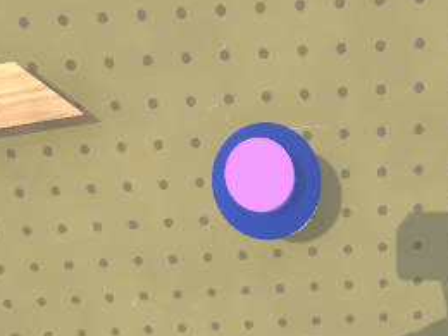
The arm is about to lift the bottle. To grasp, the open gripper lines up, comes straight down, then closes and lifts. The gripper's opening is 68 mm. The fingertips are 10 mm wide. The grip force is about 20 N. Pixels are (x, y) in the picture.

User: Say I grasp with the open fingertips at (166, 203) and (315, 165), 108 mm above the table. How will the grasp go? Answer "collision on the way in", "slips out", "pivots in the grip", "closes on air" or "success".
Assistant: success
